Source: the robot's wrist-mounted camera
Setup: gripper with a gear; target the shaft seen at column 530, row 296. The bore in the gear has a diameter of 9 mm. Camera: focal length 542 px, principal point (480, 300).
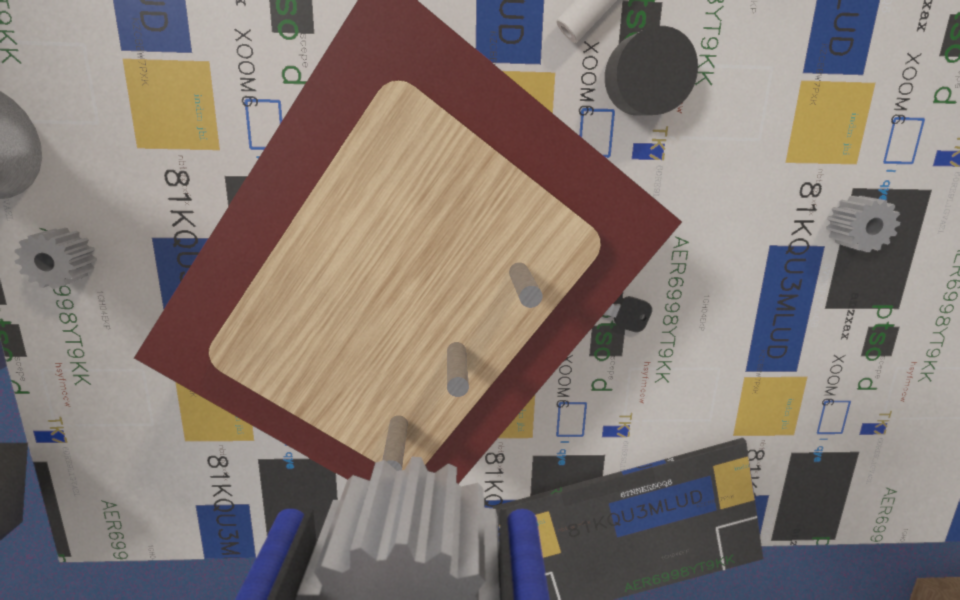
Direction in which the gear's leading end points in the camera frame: [-0.01, -0.31, 0.95]

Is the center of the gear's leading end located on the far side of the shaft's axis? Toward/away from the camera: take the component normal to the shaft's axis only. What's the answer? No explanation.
Yes

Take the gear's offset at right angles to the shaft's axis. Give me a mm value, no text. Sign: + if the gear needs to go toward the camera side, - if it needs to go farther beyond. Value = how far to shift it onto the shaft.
6.2
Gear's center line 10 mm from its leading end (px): (405, 582)

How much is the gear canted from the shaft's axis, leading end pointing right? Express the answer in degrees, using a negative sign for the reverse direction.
3

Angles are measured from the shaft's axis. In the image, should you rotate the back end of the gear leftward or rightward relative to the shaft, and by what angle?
Rightward, 3°
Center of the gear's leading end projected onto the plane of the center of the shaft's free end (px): (429, 334)
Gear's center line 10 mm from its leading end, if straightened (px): (409, 582)
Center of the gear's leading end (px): (413, 529)

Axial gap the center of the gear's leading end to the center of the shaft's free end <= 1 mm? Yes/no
No
